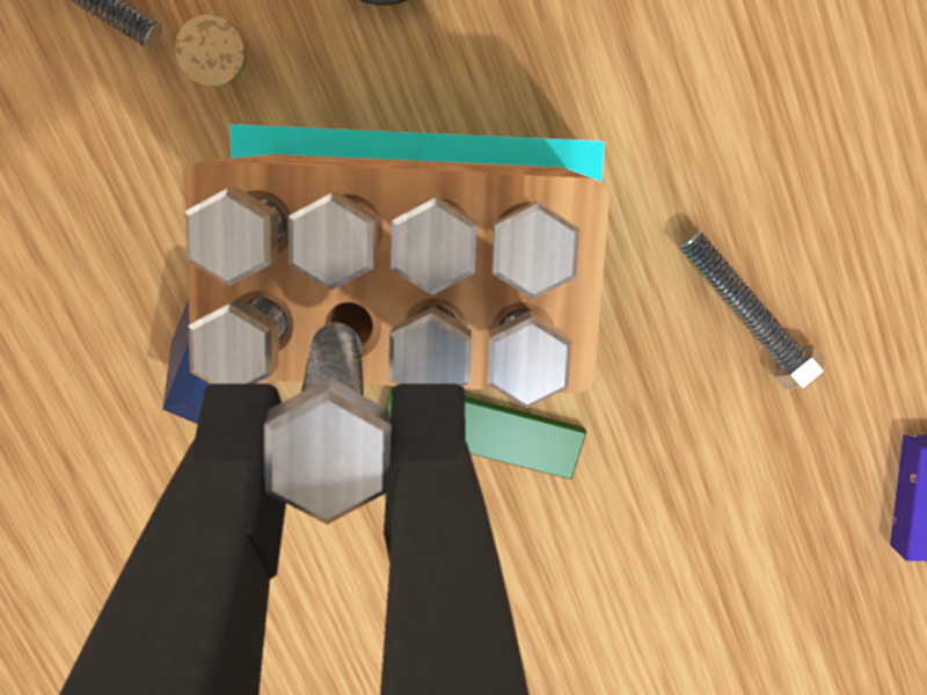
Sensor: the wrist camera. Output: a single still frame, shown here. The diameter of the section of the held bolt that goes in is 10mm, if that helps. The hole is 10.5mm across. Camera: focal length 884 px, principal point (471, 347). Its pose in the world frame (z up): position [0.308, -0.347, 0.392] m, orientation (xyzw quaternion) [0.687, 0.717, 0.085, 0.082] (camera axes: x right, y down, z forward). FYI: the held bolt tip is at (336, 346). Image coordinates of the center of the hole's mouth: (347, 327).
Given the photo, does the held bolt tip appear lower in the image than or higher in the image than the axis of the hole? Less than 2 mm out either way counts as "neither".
neither
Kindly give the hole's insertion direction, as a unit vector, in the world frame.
[0.00, 0.00, -1.00]
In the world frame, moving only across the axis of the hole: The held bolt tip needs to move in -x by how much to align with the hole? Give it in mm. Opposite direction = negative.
0.2
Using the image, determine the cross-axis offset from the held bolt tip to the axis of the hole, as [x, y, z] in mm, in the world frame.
[-0.2, 0.1, 0.0]
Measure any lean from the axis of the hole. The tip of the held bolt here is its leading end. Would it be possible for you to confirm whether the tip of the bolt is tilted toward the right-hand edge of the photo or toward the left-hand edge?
It is tilted toward the left-hand edge.
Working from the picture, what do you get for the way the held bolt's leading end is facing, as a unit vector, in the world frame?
[0.02, -0.13, -0.99]
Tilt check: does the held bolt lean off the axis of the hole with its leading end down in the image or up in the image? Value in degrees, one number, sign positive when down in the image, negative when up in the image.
1
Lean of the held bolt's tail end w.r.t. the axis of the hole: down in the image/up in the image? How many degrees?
1° up
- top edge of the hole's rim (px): (346, 303)
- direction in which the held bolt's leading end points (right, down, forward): [-0.13, -0.22, 0.97]
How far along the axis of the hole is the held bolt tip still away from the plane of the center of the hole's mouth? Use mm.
Unclear when looking along the axis: about 9 to 29 mm. A side view would help.
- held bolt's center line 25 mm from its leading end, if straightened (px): (314, 380)
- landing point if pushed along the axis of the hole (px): (347, 328)
